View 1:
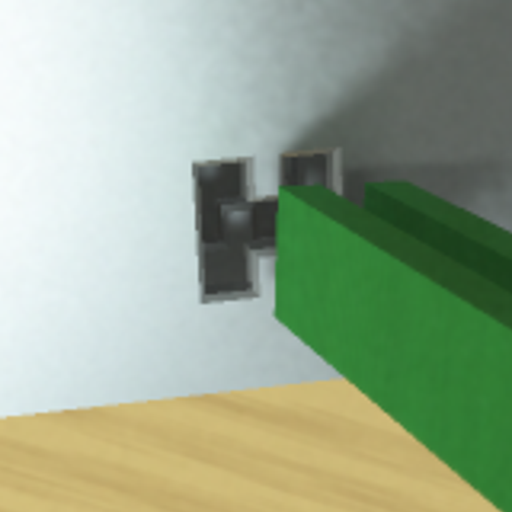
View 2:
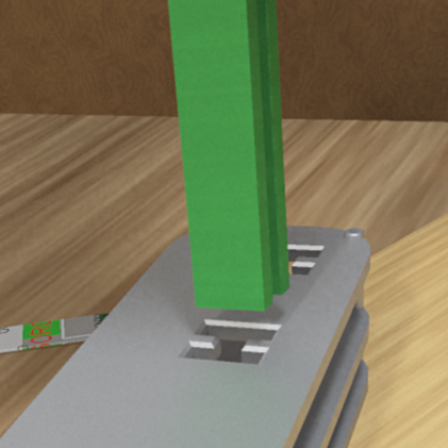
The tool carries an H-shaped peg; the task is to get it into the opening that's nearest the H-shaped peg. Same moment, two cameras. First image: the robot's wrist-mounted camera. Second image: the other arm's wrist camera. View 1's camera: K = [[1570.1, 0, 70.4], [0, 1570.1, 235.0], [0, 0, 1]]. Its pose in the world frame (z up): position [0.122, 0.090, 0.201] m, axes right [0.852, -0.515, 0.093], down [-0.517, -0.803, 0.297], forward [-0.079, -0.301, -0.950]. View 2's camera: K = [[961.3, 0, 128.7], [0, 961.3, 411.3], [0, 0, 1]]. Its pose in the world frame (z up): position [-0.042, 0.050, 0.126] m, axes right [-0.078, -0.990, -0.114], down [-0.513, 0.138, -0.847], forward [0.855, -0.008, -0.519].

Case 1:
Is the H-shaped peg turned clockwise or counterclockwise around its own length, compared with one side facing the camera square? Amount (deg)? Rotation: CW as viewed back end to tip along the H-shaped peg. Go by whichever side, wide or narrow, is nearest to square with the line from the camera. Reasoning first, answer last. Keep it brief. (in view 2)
Across its tip, its midline runs from (210, 296) to (277, 299)
Square to the camera, that would run from (207, 300) to (279, 294)
So it's rolled about 23° clockwise
Final answer: 23° clockwise
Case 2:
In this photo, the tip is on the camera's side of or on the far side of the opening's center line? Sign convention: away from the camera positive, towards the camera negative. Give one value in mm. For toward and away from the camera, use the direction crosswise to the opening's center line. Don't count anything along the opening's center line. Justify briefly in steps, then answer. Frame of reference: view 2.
View 2: tip at (243, 297), opening at (230, 340)
View 1: tip at (339, 248), opening at (269, 226)
Let g be the gap along the axis, d the offset away from view 2's camera, and s the offset to the right in view 2
s ≈ 3.1 mm
In view 2 it looks 8.4 mm out along the axis: 0.89 g + 0.46 d = 8.4
In view 1 it looks 4.6 mm across the axis (right is positive): 0.97 d - 0.23 s = 4.6
Solving: g = 6.6 mm, d = 5.5 mm
Final answer: 5.5
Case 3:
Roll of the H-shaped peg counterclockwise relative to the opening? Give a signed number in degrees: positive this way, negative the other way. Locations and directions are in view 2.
-5
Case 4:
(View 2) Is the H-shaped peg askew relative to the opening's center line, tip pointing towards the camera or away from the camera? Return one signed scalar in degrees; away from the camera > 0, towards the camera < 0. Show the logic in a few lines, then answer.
If it were straight, the H-shaped peg would be seen about 65° from end-on
It's seen about 72° from end-on
Its back end leans 72 - 65 = 7° away from the camera, so its tip points towards the camera
Final answer: -7
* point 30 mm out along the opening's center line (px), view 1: (338, 320)
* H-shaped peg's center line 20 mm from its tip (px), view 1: (417, 299)
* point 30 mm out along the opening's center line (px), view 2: (220, 195)
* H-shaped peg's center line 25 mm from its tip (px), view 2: (234, 171)
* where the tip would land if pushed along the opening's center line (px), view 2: (245, 327)
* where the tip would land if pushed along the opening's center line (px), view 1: (324, 230)
